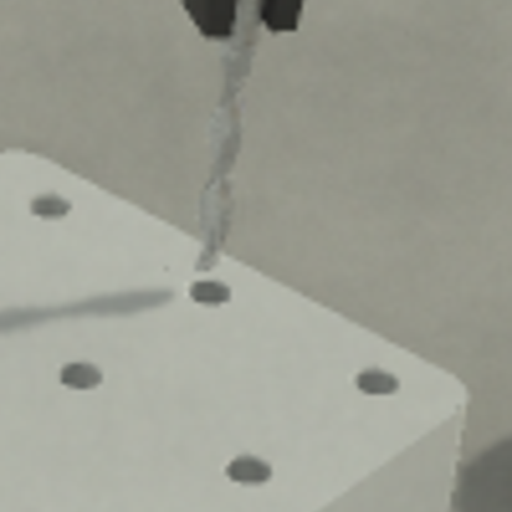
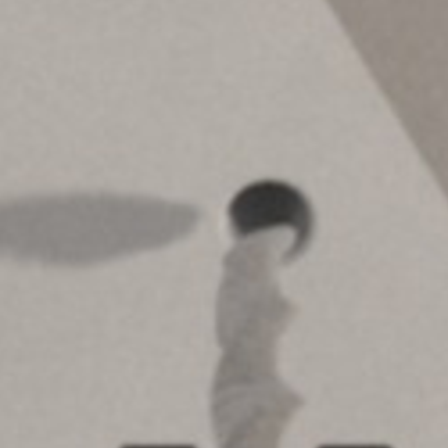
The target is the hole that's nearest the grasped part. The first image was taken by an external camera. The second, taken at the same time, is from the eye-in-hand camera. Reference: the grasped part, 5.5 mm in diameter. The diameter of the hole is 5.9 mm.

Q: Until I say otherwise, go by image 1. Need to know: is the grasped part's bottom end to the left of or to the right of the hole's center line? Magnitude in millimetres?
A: left, 0.5 mm
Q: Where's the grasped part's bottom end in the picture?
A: (208, 263)
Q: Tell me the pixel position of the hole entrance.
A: (207, 290)
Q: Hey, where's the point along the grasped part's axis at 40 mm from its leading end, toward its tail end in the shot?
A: (239, 27)
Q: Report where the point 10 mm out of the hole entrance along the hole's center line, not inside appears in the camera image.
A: (215, 233)
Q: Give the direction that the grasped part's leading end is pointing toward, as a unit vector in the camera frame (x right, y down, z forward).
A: [-0.04, 0.85, 0.52]
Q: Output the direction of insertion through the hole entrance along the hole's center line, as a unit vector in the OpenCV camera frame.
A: [-0.04, 0.85, 0.52]
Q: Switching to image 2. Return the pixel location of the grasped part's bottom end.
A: (258, 249)
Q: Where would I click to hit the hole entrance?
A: (268, 222)
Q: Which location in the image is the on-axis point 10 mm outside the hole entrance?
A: (268, 274)
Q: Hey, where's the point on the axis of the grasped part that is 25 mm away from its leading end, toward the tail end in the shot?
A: (257, 403)
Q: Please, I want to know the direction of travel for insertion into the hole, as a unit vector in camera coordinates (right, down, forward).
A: [0.01, -0.36, 0.93]
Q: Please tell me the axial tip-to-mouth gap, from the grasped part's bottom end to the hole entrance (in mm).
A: 4.9 mm
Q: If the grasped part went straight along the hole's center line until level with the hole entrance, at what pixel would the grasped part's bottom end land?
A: (259, 224)
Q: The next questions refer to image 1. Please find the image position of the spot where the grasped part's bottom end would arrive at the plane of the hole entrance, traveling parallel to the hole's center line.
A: (204, 291)
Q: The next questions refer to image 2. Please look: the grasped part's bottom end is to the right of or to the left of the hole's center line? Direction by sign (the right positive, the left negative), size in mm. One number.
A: -0.6
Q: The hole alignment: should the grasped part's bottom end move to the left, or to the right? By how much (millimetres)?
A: right, 0.6 mm
